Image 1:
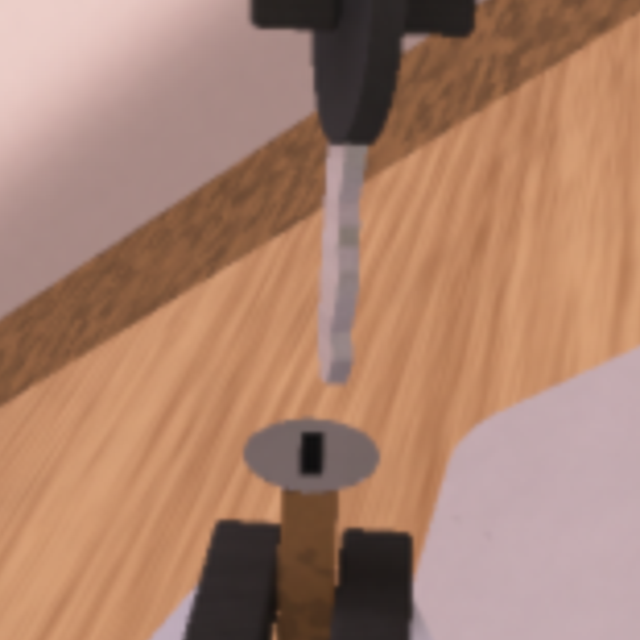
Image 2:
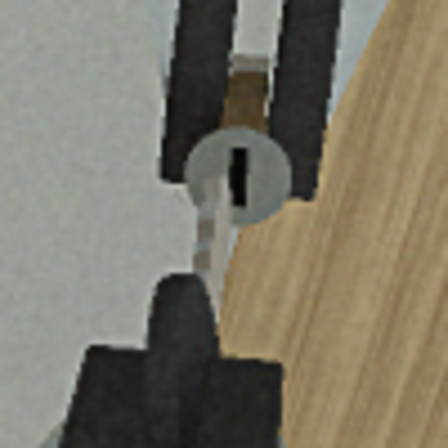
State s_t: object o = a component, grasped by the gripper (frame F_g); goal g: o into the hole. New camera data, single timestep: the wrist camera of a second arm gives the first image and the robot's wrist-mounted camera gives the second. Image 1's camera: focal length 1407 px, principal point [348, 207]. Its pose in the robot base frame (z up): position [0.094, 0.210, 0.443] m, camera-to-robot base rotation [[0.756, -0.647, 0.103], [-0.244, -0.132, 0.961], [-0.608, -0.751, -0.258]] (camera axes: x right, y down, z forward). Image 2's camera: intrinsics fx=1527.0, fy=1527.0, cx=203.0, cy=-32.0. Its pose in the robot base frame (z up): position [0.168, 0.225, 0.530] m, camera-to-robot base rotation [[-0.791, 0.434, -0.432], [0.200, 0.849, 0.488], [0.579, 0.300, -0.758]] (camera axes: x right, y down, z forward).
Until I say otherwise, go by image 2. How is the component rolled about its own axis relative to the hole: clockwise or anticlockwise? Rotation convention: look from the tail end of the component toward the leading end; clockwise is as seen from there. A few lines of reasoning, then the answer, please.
Across its leading end, its midline runs from [211, 186] to [228, 184]
Matched to the hole, that would run from [211, 184] to [228, 186]
So it's rolled about 12° anticlockwise
=> Anticlockwise

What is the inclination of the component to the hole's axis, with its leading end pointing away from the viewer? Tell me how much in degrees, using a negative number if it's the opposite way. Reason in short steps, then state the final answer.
Leading end at [220, 185]
30 mm back along its center line: [193, 358]
If it were straight, that would be at [201, 303]
The difference has a component of 59.7 px away from the viewer
At about 8.35 px/mm, that's 59.7 / 8.35 = 7.1 mm
Its tail end leans asin(7.1 / 30) = 14° that way, so its leading end points toward the viewer
=> -14

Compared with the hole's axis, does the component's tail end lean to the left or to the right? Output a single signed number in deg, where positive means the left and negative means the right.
0

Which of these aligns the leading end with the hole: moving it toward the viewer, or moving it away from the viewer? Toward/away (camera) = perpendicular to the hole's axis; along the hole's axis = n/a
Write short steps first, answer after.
Image 2: leading end at [220, 185], hole at [238, 177]
Image 1: leading end at [333, 380], hole at [311, 453]
Let g be the gap along the axis, d the offset away from image 2's camera, and s the offset to the right in image 2
s ≈ -2.1 mm
In image 2 it looks 1.3 mm out along the axis: 0.41 g + 0.91 d + 0.01 s = 1.3
In image 1 it looks 7.1 mm out along the axis: 0.85 g + 0.52 d + 0.04 s = 7.1
Solving: g = 10.4 mm, d = -3.3 mm
=> Away
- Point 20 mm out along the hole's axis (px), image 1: [318, 276]
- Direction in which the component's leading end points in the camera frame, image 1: [-0.06, 0.99, 0.14]
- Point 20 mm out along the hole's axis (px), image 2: [228, 246]
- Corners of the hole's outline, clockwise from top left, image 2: [230, 146], [249, 148], [245, 207], [226, 206]
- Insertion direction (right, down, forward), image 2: [0.08, -0.28, 0.96]
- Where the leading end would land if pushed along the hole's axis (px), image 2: [225, 151]
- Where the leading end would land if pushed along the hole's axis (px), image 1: [329, 472]
